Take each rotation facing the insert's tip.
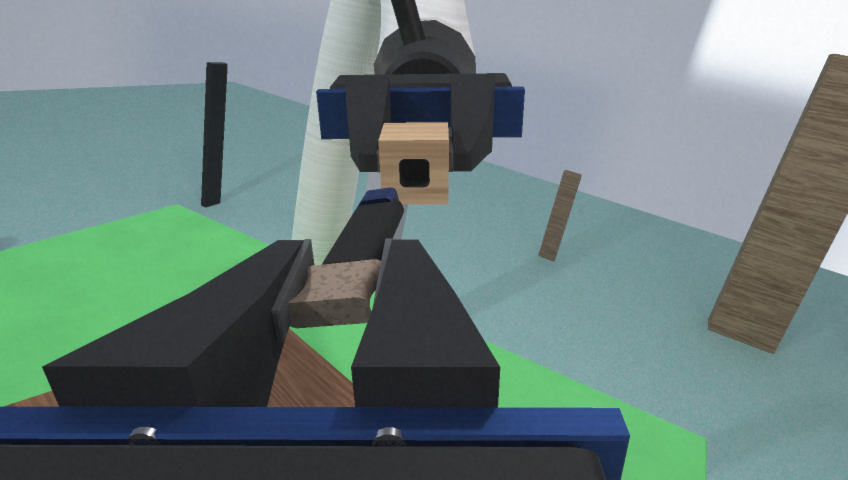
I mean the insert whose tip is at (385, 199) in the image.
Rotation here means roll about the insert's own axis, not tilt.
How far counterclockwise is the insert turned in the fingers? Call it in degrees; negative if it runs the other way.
-11
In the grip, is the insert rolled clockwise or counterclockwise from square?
clockwise
